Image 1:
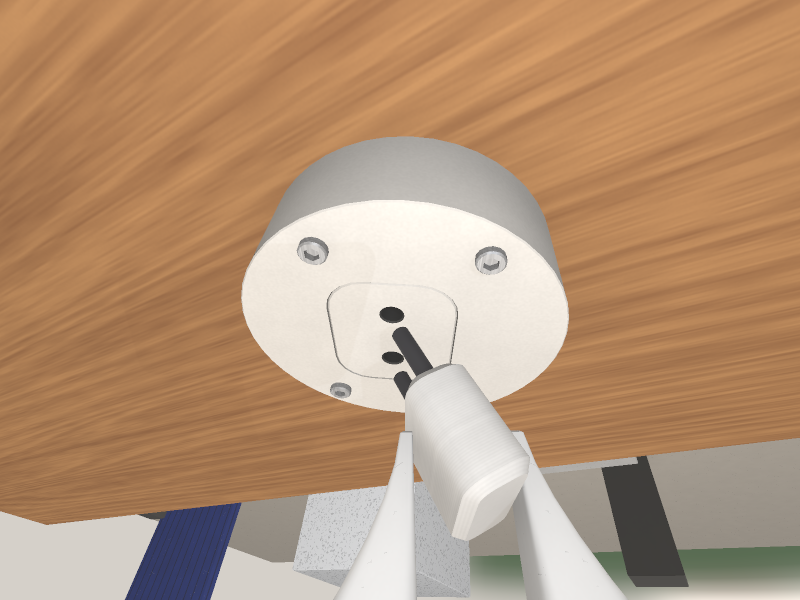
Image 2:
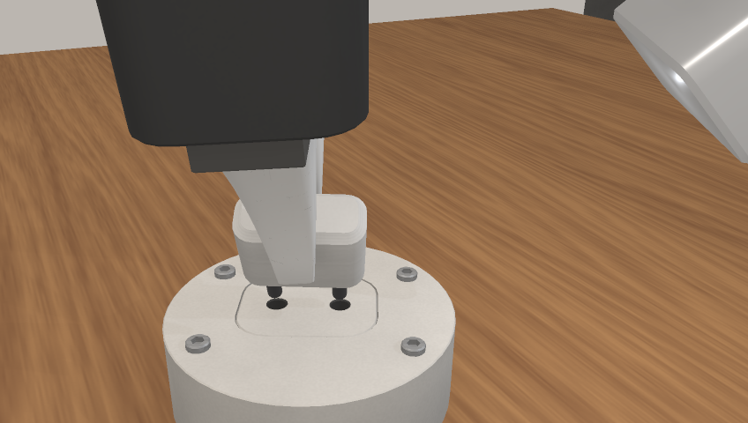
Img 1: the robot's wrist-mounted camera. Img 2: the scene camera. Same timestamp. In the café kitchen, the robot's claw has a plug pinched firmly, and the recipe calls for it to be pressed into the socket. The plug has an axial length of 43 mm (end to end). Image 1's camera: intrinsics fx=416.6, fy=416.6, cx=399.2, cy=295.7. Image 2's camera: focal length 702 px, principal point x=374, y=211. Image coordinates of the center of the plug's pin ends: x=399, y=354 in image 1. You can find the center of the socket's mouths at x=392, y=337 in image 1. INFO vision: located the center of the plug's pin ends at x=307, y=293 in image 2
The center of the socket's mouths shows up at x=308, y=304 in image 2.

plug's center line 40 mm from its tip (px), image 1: x=486, y=497
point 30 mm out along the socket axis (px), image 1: x=379, y=444
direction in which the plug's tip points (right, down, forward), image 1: [-0.44, -0.64, 0.63]
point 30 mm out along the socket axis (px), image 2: x=306, y=214
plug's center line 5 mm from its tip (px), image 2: x=306, y=285
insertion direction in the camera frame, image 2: [-0.02, 0.90, 0.43]
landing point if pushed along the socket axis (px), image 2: x=307, y=308
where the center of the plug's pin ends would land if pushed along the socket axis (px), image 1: x=401, y=338
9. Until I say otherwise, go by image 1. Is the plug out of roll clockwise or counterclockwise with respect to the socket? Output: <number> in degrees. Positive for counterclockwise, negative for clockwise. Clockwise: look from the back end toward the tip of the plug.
0
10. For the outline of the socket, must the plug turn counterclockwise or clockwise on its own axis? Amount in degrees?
0 degrees
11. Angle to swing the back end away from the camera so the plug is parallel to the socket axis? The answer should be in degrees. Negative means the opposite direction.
4
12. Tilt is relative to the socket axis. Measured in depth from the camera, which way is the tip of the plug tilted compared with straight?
Away from the camera
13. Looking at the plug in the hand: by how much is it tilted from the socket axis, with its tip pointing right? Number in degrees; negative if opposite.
-31
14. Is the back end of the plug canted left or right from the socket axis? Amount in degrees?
right, 31 degrees
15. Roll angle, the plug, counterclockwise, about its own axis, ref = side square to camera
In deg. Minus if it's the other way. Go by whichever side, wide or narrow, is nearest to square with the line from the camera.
-18
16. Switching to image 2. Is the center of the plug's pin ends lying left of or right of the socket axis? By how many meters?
0.000 m
